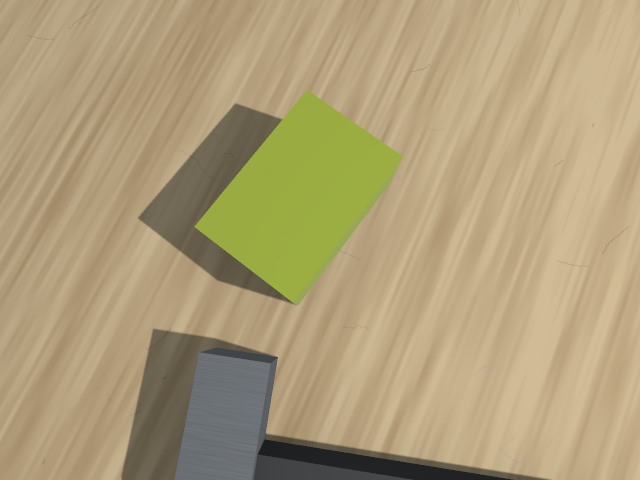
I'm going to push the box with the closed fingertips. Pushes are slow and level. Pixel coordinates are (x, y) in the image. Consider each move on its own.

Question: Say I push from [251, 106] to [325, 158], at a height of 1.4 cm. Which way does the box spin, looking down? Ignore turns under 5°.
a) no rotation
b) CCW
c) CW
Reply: c

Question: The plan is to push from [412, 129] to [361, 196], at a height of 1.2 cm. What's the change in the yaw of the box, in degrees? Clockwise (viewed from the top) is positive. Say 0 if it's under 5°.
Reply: 20

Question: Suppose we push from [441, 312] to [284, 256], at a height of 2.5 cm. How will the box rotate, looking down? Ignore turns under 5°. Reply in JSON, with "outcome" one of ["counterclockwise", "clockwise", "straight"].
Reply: {"outcome": "clockwise"}

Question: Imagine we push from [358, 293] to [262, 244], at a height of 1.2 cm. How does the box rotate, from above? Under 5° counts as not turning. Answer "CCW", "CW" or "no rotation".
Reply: CW

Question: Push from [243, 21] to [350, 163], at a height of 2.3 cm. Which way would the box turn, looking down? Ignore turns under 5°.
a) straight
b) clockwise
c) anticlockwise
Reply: b
